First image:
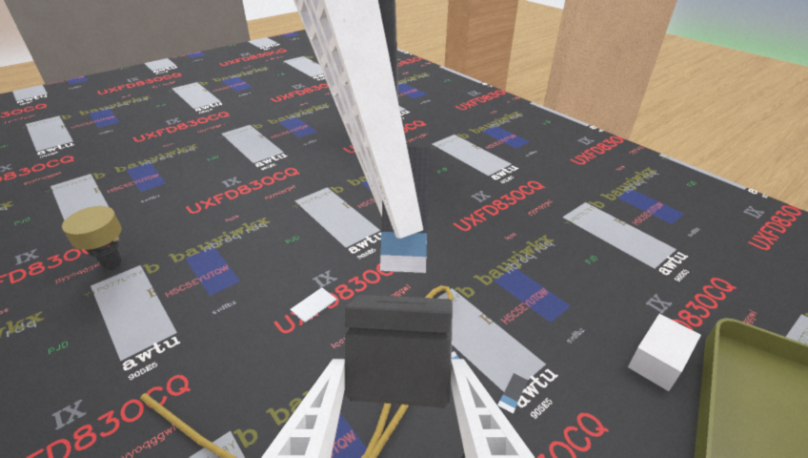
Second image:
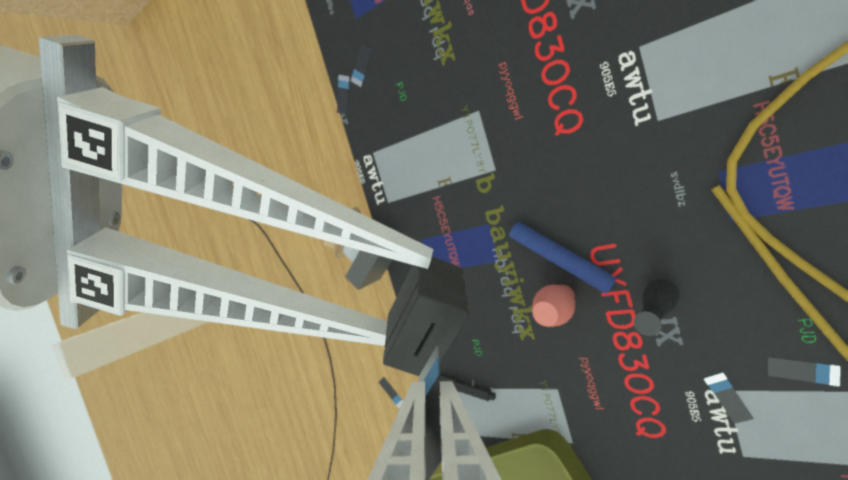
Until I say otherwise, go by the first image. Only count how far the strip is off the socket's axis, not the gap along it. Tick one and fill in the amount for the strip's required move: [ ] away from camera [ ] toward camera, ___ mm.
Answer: Toward camera, 1.1 mm
